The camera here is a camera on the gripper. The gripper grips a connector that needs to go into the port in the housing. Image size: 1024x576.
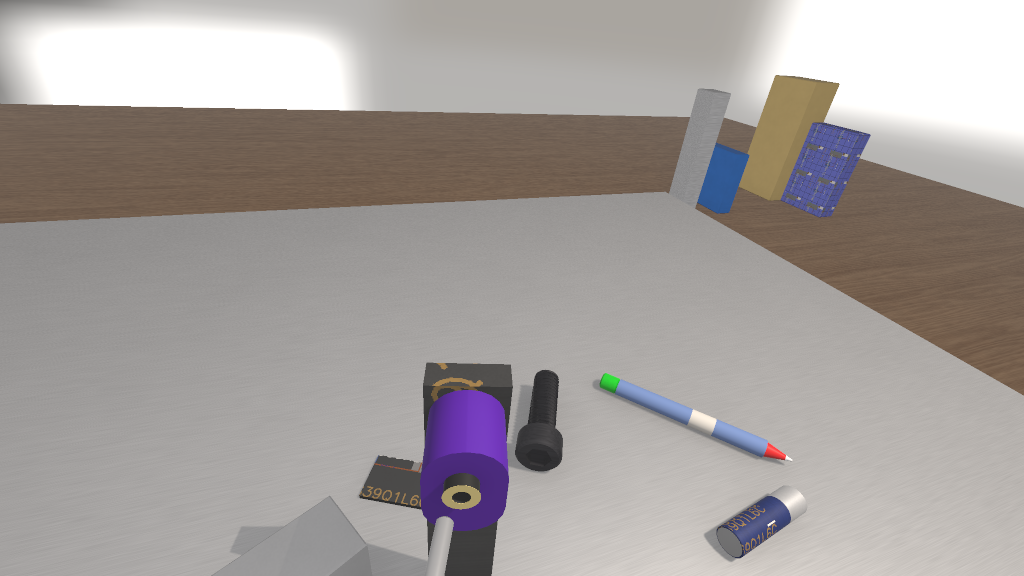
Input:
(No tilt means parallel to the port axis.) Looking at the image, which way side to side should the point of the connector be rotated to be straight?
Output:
Left

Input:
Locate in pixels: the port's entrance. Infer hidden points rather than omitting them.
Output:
[461, 497]

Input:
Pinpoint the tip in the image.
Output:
[445, 519]

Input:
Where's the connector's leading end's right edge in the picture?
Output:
[451, 520]

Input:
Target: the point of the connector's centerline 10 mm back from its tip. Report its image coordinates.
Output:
[436, 565]

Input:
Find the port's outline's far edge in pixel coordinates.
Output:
[461, 503]

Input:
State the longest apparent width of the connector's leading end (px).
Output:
12 px

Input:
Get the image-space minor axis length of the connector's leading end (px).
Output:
7 px

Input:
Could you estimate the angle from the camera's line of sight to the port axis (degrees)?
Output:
57°

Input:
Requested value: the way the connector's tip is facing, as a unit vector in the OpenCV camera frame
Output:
[0.06, -0.50, 0.86]

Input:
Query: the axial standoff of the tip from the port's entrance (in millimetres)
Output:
5.8 mm

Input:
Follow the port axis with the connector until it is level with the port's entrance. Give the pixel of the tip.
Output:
[447, 496]
